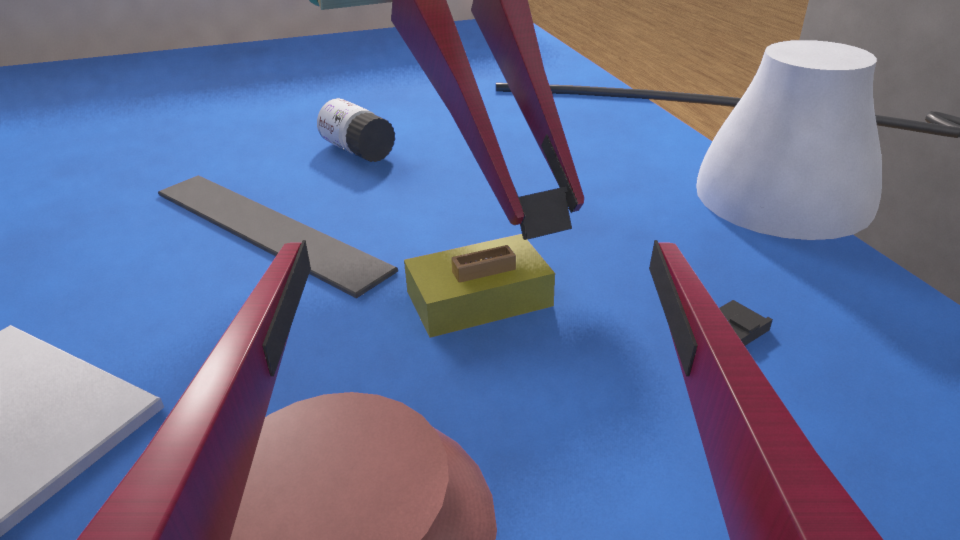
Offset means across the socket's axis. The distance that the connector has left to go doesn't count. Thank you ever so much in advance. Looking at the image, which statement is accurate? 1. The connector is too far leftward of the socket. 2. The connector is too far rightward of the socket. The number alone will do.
2

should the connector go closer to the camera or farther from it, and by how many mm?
closer to the camera, 11 mm

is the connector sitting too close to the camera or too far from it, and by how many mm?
too far from the camera, 11 mm

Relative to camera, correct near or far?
Near

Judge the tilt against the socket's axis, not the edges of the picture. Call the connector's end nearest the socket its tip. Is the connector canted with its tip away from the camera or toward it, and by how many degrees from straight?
Tip toward the camera, 27°

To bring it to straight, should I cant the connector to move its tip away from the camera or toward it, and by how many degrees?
Tip away from the camera, 27°

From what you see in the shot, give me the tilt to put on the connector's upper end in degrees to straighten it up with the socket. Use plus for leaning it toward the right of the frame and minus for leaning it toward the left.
12°

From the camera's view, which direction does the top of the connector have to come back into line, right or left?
Right
